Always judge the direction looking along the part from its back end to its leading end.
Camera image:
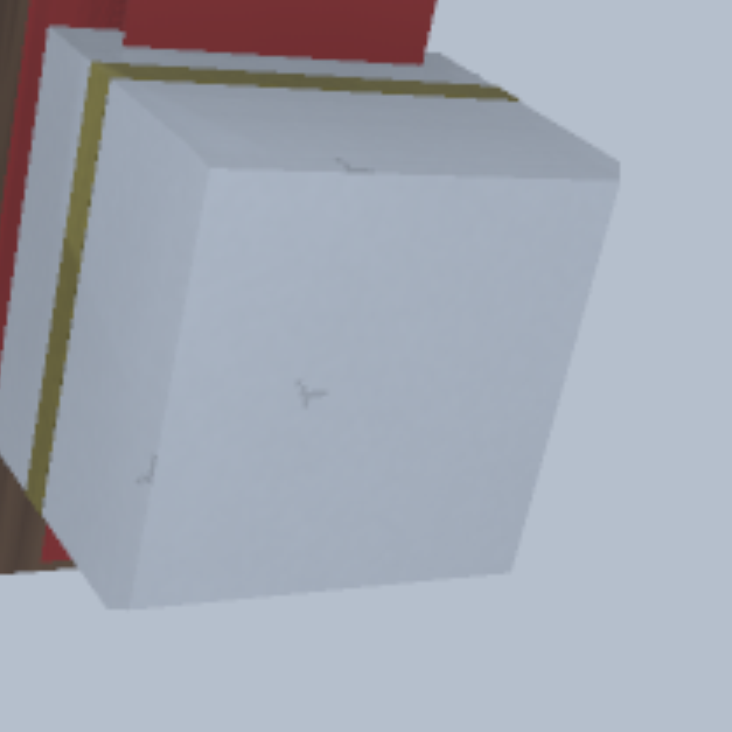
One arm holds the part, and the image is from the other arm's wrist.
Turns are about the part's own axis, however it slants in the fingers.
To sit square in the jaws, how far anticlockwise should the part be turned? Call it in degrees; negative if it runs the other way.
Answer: 6.1
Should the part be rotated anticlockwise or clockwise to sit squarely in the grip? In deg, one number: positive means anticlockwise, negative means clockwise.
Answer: 6.1
